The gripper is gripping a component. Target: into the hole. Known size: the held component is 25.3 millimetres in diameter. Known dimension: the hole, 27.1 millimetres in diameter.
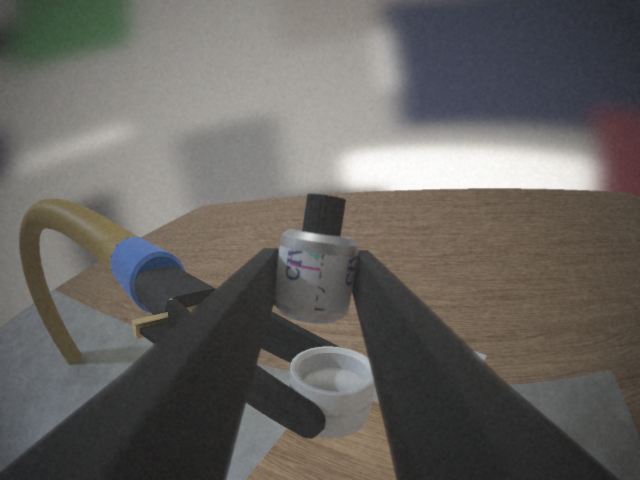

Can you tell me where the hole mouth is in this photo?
(334,367)
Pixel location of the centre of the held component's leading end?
(309,311)
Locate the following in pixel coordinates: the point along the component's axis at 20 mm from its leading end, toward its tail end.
(318,253)
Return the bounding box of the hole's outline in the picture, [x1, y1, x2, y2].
[298, 349, 369, 389]
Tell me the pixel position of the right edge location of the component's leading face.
(341,316)
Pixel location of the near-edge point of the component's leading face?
(307,322)
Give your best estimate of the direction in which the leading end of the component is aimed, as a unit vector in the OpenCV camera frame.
[-0.14, 0.99, 0.06]
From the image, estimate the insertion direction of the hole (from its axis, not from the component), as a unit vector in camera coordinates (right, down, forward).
[-0.08, 0.99, 0.14]
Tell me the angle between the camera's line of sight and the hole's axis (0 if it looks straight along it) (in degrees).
56
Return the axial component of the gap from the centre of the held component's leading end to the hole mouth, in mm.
24
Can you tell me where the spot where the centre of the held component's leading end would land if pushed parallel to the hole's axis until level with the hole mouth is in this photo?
(305,369)
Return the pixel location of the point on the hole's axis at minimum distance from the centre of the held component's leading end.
(340,311)
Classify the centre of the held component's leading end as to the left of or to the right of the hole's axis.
left
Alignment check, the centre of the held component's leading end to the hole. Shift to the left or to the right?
right
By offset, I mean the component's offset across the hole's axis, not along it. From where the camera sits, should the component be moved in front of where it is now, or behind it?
behind
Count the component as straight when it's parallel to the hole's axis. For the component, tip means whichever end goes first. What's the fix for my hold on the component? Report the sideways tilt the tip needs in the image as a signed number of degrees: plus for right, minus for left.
4°
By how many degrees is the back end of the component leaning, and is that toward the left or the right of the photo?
4°, toward the right.
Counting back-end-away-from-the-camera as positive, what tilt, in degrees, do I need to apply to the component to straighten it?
-5 degrees
